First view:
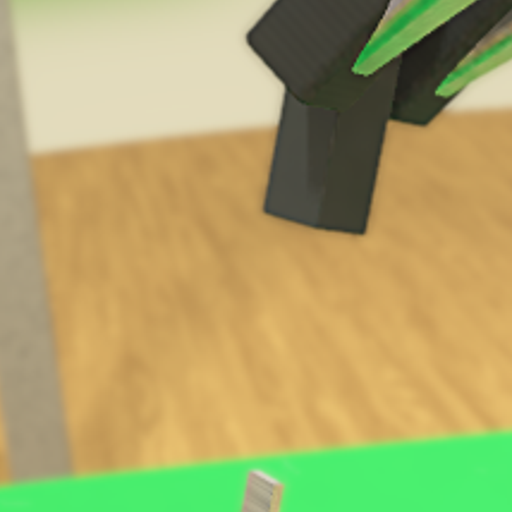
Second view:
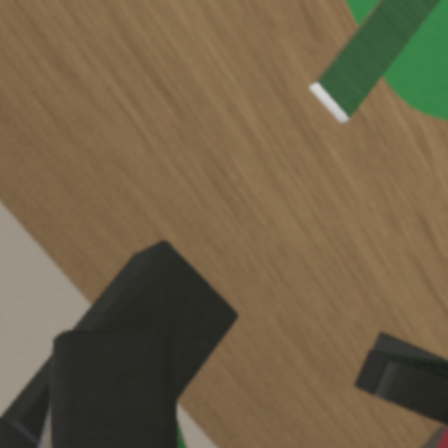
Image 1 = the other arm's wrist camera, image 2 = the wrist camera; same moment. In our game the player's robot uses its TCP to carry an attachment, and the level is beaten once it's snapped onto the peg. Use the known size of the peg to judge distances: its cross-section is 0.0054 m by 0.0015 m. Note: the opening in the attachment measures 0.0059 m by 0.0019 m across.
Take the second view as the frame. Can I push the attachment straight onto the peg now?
Yes. It's lined up and straight, so guide it straight on.
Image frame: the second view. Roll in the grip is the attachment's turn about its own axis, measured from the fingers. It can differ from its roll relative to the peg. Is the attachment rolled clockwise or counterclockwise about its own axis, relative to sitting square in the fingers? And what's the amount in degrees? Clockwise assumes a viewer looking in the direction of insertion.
26 degrees clockwise
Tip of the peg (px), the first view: (266, 477)
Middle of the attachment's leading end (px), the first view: (312, 225)
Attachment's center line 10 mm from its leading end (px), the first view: (329, 134)
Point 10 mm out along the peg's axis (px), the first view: (282, 390)
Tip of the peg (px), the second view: (329, 103)
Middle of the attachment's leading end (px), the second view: (186, 283)
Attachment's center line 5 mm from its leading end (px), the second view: (158, 319)
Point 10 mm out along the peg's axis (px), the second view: (282, 162)
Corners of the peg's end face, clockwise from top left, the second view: (309, 87), (317, 82), (349, 118), (341, 123)
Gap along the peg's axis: 29 mm
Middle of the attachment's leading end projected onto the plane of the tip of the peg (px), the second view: (328, 102)
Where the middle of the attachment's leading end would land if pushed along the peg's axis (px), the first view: (265, 476)
